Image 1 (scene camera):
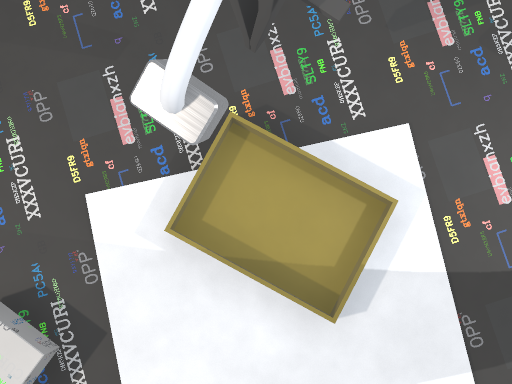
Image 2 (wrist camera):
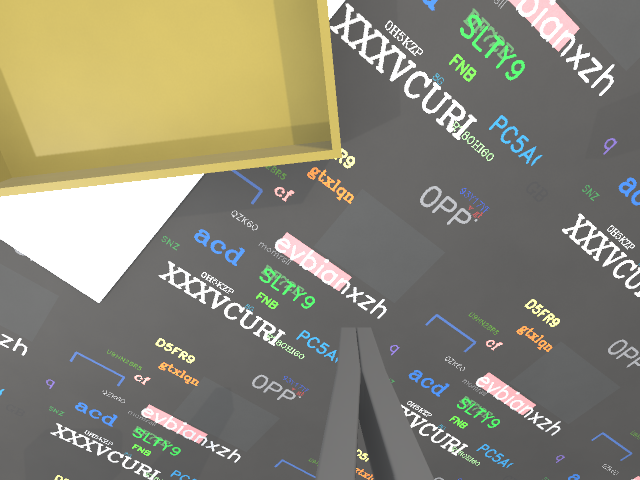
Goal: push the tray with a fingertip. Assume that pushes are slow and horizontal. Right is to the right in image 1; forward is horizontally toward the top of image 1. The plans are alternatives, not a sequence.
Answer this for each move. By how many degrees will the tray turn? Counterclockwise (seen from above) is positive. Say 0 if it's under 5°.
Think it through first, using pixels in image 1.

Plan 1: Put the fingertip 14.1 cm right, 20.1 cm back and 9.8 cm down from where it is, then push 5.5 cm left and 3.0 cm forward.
Center of mass: [280, 216]
Path: [406, 284] to [347, 252]
The line of the push goes through the center of mass.
That leaves almost no lever to turn it.
Answer: 0

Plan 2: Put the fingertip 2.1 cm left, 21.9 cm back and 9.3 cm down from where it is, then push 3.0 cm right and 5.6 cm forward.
Center of mass: [280, 216]
Path: [234, 304] to [266, 244]
Looking along the push, its line passes 0.1 cm right of the center of mass.
That leaves almost no lever to turn it.
Answer: 0

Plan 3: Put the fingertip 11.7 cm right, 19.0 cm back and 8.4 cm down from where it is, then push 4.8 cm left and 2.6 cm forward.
Center of mass: [280, 216]
Path: [383, 272] to [331, 244]
Looking along the push, its line passes 0.1 cm left of the center of mass.
That leaves almost no lever to turn it.
Answer: 0

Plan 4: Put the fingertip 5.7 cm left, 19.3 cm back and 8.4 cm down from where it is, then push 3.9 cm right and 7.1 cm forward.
Center of mass: [280, 216]
Path: [195, 276] to [237, 199]
Looking along the push, its line passes 4.3 cm left of the center of mass.
Pushing on the left turns it clockwise.
Answer: -27

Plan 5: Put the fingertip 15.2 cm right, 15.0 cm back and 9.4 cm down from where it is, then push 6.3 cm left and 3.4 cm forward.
Center of mass: [280, 216]
Path: [417, 230] to [350, 194]
Looking along the push, its line passes 5.0 cm right of the center of mass.
Pushing on the right turns it counterclockwise.
Answer: 12

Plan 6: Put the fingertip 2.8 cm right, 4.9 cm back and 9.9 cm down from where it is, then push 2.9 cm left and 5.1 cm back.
Center of mass: [280, 216]
Path: [286, 126] to [255, 179]
Looking along the push, its line passes 3.9 cm right of the center of mass.
Pushing on the right turns it counterclockwise.
Answer: 19
